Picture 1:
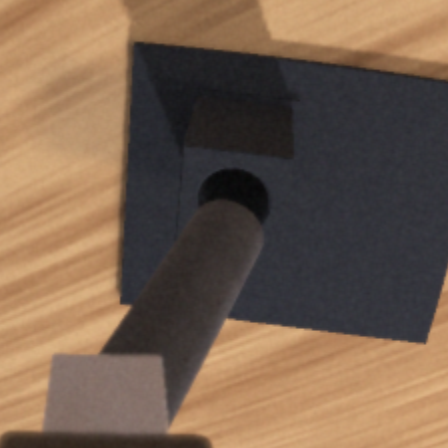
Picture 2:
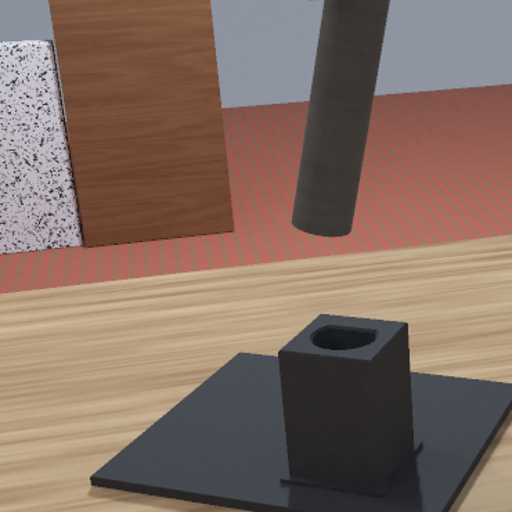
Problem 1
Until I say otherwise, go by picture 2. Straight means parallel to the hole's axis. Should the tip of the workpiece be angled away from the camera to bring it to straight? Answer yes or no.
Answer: no
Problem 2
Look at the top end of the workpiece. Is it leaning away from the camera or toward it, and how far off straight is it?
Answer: Toward the camera, 2 degrees
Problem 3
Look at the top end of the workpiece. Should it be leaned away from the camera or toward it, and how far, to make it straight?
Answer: Away from the camera, 2 degrees
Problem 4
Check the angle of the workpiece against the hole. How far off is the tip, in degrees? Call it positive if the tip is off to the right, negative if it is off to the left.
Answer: -13°
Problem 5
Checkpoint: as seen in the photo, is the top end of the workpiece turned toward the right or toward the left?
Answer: right
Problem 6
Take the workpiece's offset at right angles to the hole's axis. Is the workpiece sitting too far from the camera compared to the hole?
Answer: No
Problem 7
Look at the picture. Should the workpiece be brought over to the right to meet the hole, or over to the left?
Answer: right
